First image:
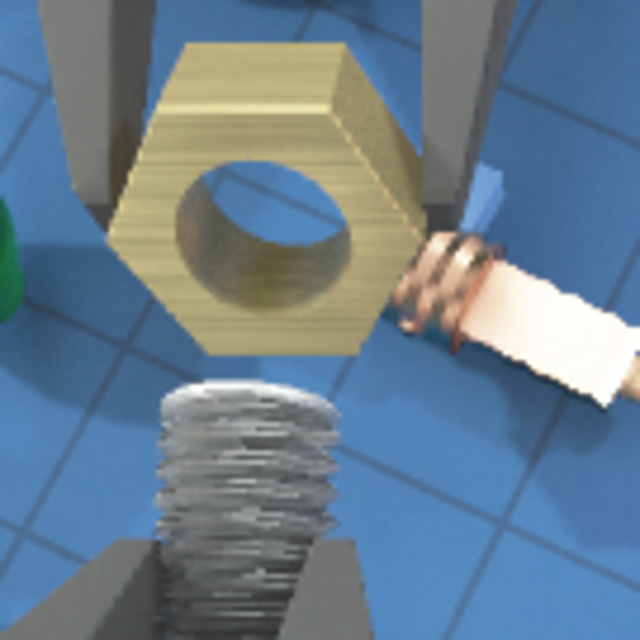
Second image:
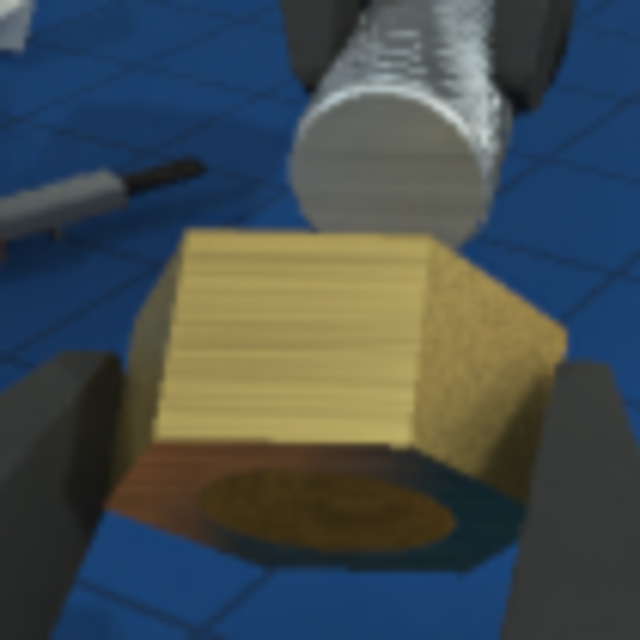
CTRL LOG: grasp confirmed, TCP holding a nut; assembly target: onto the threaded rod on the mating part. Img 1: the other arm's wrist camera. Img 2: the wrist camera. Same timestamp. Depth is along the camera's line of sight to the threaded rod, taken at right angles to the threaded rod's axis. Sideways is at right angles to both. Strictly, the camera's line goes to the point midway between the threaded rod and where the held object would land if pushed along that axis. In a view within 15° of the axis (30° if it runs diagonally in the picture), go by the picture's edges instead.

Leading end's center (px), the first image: [264, 243]
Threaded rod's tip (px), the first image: [251, 407]
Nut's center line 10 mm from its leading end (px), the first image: [276, 200]
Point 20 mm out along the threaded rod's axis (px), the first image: [257, 237]
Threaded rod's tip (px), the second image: [388, 183]
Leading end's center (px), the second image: [349, 322]
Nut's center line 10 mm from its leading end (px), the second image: [337, 432]
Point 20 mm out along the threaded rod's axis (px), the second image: [347, 283]
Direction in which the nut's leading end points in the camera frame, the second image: [0.04, -0.92, 0.38]
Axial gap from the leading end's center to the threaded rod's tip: 21 mm
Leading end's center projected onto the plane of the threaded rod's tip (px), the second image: [391, 214]
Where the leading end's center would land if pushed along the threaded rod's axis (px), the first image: [257, 416]
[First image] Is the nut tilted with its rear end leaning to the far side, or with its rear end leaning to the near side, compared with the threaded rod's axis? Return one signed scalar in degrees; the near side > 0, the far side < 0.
-34
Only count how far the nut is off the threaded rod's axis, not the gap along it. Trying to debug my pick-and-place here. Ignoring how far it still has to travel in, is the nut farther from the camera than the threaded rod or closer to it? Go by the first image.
Farther
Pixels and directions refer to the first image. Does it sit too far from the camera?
Yes.
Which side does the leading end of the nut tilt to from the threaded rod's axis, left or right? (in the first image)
Left
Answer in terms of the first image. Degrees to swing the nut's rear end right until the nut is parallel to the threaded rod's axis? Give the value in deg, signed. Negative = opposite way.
-7
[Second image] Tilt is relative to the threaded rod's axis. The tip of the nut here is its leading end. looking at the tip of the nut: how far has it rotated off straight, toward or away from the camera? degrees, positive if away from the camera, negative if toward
-33°
